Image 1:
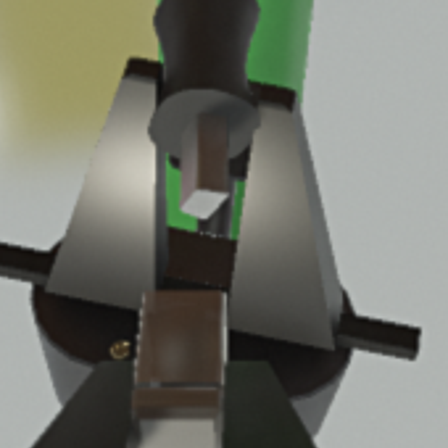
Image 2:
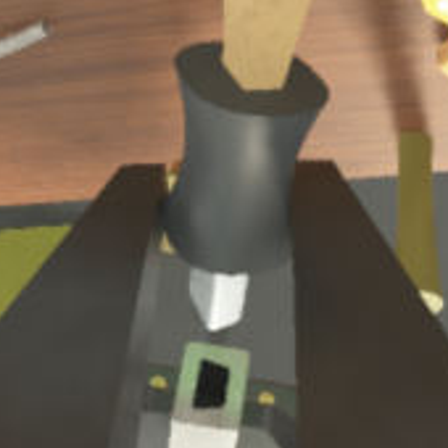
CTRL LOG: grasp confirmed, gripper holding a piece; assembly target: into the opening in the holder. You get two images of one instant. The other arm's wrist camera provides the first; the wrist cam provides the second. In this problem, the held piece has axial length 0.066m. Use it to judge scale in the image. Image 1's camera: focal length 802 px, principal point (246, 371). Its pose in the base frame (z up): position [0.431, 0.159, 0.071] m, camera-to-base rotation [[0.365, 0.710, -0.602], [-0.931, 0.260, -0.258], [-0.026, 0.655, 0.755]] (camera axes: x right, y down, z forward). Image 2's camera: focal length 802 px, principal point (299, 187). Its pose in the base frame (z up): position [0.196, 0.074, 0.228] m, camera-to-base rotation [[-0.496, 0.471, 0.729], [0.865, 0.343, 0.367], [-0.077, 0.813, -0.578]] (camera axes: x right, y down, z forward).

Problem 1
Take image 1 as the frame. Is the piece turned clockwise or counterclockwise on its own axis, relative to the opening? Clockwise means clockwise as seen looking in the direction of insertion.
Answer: Counterclockwise
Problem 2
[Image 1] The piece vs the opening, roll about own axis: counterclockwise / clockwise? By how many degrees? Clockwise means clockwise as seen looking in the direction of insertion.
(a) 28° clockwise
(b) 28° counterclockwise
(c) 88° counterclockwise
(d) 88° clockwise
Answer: b
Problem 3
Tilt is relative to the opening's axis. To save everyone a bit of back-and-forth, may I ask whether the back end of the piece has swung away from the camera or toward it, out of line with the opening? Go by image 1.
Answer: Toward
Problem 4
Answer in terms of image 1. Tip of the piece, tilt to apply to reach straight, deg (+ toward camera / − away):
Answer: 18°
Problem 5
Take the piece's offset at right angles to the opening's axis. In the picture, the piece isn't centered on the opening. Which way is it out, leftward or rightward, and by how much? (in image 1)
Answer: Rightward, 2 mm
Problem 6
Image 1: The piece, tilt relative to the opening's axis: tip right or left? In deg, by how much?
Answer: Right, 2°
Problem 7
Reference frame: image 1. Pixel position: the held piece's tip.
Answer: (202, 204)
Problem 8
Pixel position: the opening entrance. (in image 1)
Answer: (186, 326)
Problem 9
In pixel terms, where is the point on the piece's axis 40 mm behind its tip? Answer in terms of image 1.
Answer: (205, 35)
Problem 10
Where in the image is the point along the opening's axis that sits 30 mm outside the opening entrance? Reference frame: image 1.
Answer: (194, 206)
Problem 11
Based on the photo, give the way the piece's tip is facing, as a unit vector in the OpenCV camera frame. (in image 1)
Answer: [0.00, 0.94, -0.33]
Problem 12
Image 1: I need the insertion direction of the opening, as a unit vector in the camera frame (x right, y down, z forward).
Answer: [0.00, 0.80, -0.61]
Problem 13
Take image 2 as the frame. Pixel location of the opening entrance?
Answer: (212, 385)
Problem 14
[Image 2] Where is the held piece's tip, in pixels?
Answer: (215, 307)
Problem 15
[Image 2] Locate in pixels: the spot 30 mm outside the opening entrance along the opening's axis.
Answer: (224, 311)
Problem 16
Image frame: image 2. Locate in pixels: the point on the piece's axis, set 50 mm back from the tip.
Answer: (257, 38)
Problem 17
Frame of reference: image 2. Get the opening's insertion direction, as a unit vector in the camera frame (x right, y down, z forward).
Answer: [-0.15, 0.61, 0.77]
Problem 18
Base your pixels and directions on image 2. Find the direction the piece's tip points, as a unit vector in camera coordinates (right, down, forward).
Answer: [-0.17, 0.82, 0.54]
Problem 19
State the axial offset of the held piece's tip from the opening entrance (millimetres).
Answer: 30 mm
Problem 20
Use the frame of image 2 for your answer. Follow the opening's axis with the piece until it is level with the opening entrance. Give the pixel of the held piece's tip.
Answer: (204, 382)
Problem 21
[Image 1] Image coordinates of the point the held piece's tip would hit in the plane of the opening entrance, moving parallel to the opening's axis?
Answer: (196, 324)
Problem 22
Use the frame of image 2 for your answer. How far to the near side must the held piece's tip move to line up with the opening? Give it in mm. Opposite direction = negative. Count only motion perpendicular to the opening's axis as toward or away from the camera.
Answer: 0
